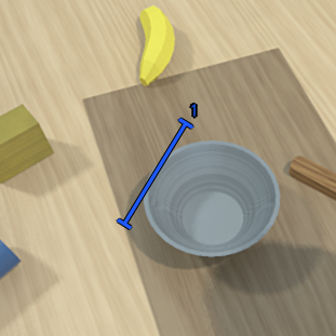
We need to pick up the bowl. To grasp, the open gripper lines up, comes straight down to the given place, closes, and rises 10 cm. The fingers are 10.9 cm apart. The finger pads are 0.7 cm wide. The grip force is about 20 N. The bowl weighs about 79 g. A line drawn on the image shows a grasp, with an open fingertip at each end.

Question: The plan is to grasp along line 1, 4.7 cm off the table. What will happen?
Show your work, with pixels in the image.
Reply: Open fingertips: (124, 223) and (185, 123)
Way in: clear.
Between the pads: nothing. They close 0.6 cm short of it.
Answer: The fingers miss it, and close on air.
